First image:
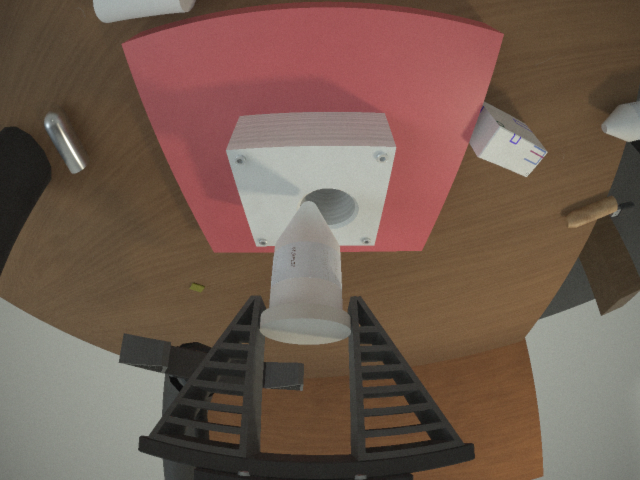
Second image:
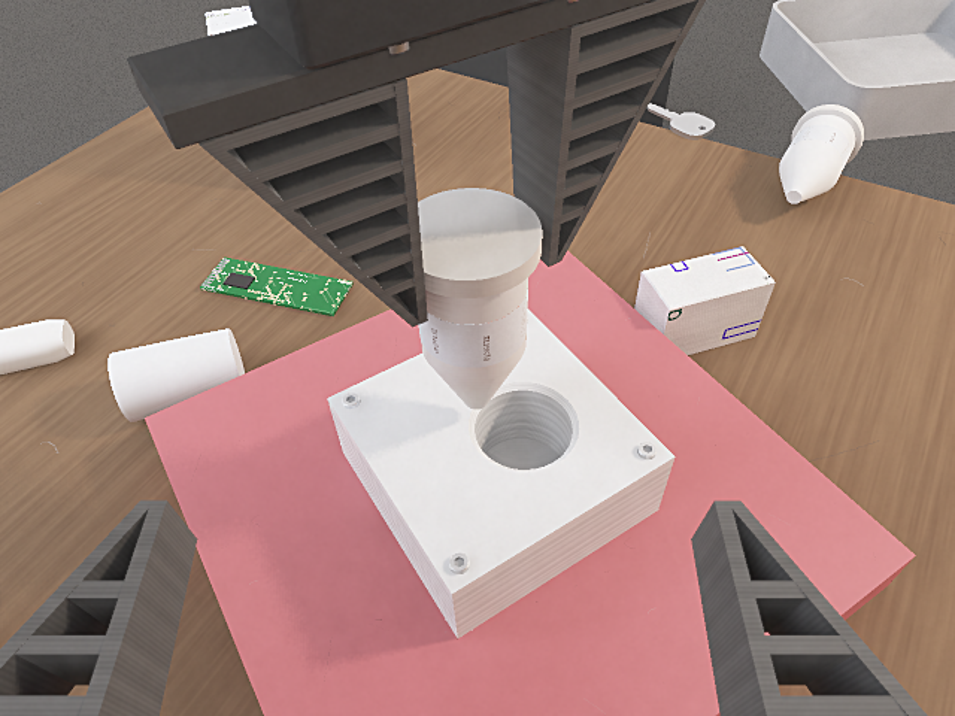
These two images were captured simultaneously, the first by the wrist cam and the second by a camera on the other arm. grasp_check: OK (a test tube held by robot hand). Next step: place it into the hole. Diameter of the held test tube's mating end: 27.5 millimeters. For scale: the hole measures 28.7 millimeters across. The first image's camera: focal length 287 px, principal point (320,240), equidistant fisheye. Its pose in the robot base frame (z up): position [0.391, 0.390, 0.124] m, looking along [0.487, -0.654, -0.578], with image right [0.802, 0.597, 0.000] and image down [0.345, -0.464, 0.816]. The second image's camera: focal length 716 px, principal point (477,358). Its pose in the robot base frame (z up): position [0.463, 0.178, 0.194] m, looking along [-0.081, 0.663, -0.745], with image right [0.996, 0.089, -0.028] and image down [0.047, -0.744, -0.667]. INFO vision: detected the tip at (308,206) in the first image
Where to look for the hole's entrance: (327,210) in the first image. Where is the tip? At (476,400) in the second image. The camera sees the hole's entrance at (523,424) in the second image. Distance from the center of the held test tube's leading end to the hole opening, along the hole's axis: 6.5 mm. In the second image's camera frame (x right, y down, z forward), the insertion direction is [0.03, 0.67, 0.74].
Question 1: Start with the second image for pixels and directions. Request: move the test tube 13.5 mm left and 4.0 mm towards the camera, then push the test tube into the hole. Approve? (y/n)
No. That move goes the wrong way. Move the test tube 13.5 mm right and 4.0 mm towards the camera. Then push it straight in.
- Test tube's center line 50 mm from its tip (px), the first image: (305,305)
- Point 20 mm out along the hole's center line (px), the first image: (328,242)
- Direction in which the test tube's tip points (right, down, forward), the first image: [0.00, -0.82, 0.58]
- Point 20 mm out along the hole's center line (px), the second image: (525,380)
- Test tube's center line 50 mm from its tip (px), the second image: (470,268)
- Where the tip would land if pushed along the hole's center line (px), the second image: (477,413)
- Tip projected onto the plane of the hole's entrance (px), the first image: (309,196)
